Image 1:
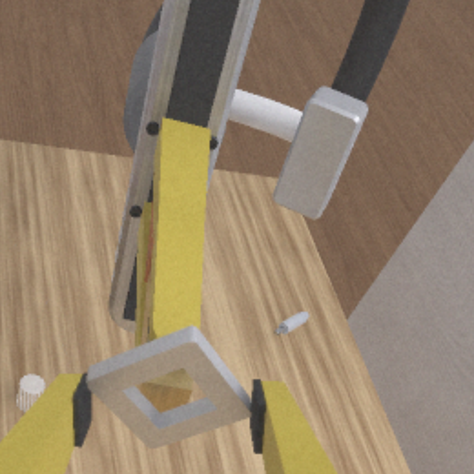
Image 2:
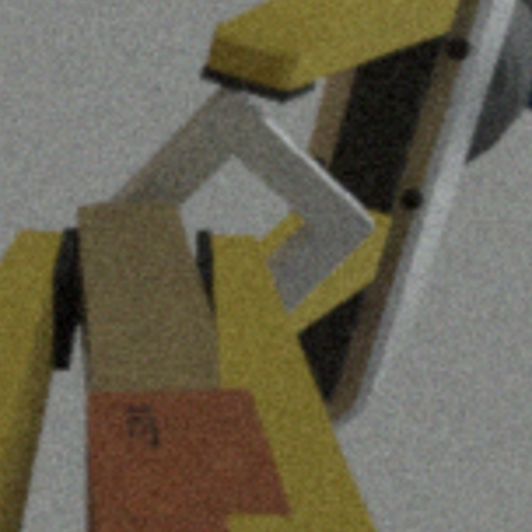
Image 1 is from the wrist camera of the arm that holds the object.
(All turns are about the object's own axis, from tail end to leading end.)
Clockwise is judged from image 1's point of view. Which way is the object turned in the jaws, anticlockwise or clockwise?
Anticlockwise

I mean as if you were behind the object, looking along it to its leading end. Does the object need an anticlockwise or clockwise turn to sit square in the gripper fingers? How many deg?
Clockwise, 31 degrees

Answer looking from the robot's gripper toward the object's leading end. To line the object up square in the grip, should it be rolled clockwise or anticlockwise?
Clockwise
